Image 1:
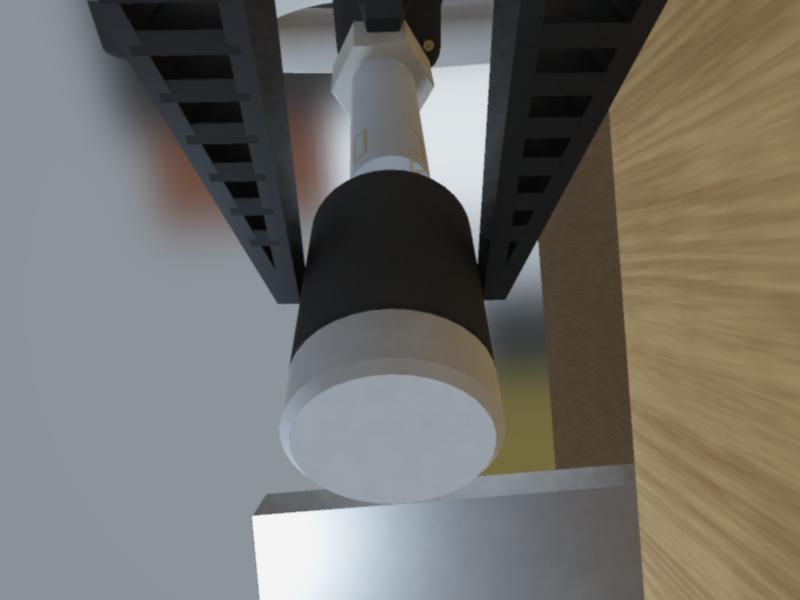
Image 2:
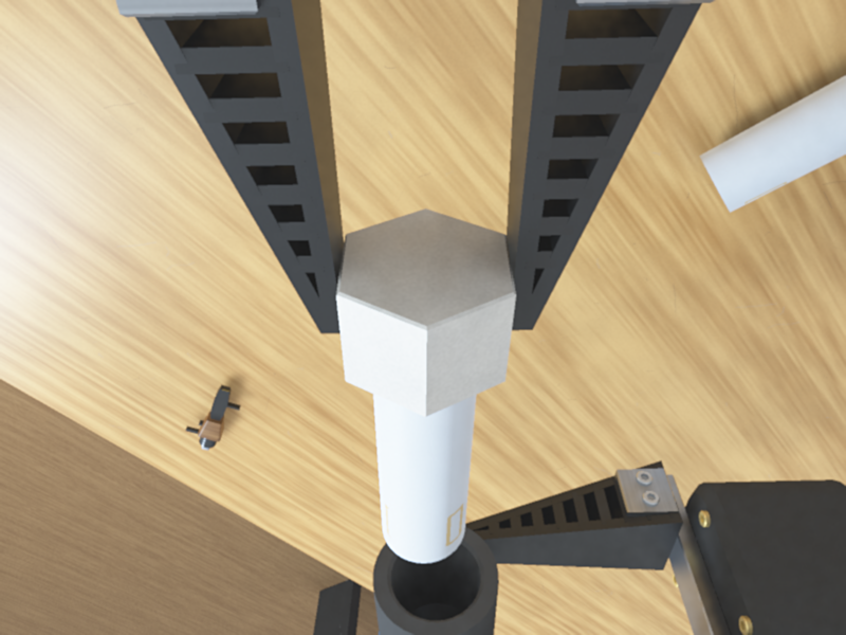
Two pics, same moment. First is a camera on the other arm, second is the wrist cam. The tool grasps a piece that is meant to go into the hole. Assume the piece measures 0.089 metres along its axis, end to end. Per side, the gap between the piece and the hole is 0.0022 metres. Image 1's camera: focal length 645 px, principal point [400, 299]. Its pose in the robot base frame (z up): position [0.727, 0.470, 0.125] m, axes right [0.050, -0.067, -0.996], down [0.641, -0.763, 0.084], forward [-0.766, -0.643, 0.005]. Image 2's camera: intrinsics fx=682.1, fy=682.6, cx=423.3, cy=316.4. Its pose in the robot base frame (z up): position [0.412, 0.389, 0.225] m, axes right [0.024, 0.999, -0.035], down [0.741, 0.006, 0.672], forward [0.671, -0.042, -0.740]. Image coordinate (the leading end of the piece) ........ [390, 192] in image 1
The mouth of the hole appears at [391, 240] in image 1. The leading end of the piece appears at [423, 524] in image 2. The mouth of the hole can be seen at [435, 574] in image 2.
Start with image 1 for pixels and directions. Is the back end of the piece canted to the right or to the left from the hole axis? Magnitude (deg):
2° left

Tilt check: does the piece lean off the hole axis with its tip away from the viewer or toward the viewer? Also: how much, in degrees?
1° away

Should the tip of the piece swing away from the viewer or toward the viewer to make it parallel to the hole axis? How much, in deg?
1° toward

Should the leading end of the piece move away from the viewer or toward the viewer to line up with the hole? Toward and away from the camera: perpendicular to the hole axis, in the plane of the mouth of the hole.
Toward

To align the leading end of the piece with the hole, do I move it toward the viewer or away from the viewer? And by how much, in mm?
3 mm toward

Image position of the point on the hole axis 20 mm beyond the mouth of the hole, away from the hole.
[391, 196]

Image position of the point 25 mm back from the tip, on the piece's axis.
[387, 147]

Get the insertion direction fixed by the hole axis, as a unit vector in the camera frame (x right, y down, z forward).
[0.02, 0.64, -0.77]

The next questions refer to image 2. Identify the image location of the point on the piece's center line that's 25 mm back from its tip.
[424, 469]

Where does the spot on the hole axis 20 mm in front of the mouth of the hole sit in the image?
[434, 536]

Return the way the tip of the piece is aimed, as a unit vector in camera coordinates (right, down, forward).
[0.00, 0.74, 0.67]

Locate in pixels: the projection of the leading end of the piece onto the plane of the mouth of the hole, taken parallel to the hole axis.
[425, 575]

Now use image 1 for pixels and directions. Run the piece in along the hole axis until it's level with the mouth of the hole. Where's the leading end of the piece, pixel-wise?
[391, 251]

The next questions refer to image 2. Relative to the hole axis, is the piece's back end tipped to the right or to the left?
Right

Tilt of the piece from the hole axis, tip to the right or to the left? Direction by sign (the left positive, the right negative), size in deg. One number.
2

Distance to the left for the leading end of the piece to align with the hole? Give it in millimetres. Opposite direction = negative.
-3

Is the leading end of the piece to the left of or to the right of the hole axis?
Left
